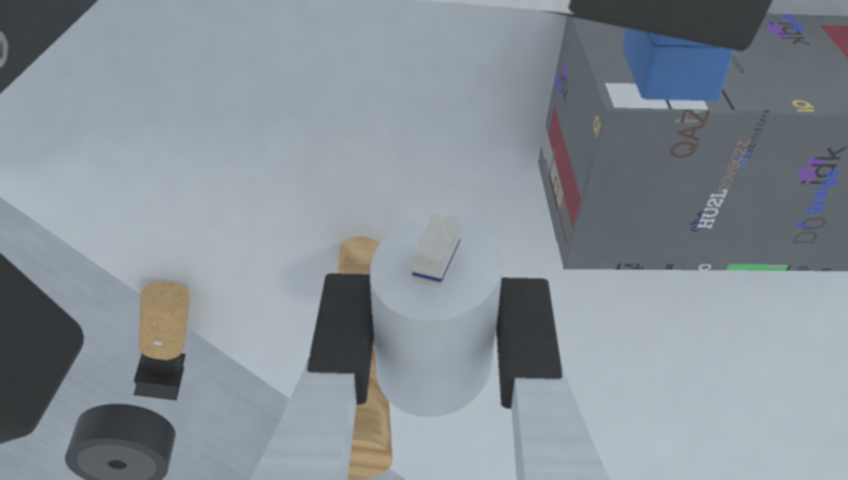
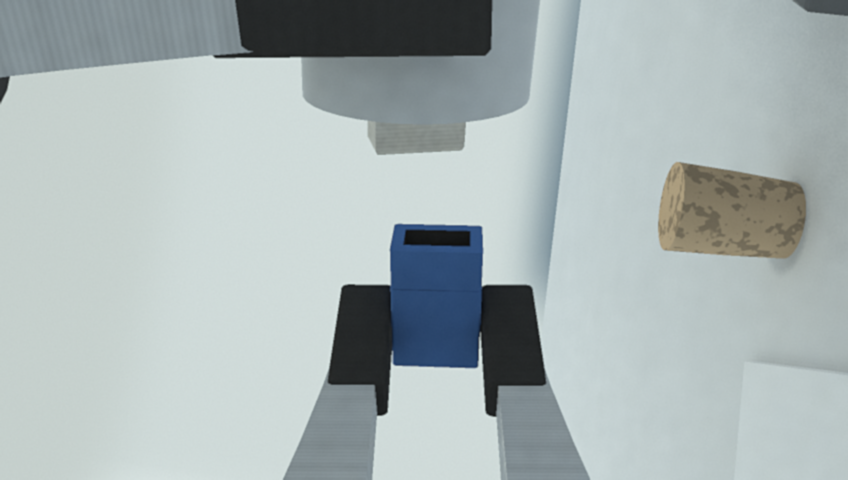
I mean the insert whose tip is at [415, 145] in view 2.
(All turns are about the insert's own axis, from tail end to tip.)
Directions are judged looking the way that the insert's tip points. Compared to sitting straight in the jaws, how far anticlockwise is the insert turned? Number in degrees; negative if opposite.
17

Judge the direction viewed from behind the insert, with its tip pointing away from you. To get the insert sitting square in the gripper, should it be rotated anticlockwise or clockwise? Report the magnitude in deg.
Clockwise, 17°

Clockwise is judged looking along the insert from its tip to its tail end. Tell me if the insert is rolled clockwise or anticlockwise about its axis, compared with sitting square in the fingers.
Clockwise
